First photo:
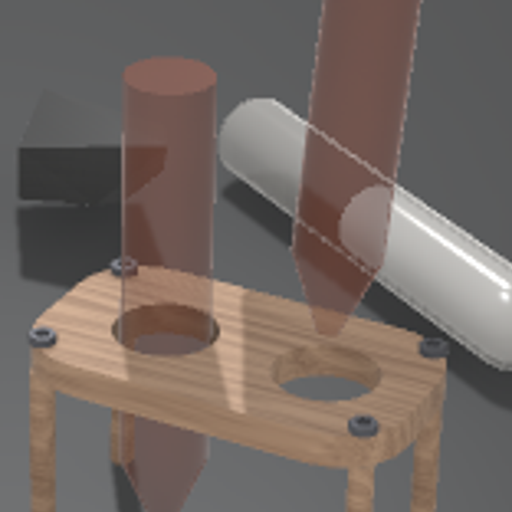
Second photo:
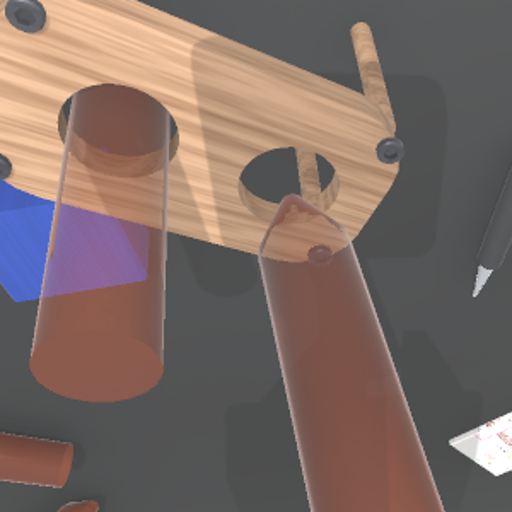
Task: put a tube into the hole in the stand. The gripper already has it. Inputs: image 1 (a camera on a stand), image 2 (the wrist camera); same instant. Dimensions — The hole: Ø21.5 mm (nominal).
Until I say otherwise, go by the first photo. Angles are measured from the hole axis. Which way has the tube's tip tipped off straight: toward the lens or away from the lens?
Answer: Toward the lens, by 6°.
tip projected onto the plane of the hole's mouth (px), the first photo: (325, 366)
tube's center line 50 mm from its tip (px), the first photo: (360, 86)
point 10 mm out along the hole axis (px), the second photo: (293, 220)
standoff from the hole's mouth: 7.6 mm
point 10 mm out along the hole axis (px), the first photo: (328, 327)

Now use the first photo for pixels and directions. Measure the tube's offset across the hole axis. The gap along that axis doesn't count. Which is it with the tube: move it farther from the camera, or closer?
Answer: Move it closer to the camera, 2.6 mm.

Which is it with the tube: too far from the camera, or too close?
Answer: Too far from the camera, 2.6 mm.
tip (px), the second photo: (291, 203)
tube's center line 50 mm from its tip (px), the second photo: (342, 386)
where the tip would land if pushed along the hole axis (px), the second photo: (289, 178)
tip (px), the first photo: (327, 331)
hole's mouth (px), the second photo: (289, 187)
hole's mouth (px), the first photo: (326, 372)

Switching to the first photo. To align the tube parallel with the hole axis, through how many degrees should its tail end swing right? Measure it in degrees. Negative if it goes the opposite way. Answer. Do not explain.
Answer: -5

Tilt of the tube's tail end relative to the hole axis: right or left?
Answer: right

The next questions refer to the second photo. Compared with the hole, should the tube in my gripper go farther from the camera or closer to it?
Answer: It should go farther from the camera.

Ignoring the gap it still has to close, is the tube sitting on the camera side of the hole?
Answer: Yes

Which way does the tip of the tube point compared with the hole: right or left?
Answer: Left

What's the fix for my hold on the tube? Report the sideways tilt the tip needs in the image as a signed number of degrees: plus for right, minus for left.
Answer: 5°

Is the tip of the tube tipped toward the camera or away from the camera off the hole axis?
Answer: away
